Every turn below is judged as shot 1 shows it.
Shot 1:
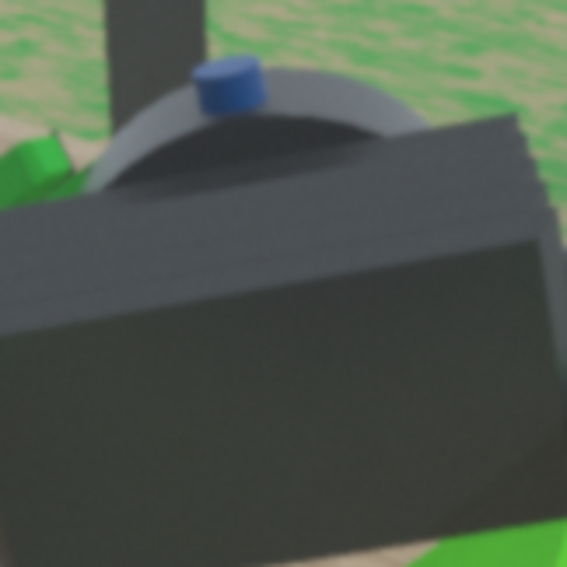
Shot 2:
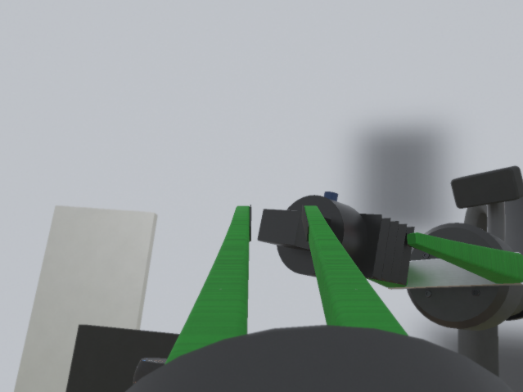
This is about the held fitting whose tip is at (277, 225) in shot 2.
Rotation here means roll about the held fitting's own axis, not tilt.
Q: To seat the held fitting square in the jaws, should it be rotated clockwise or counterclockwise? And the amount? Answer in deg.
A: 12° clockwise
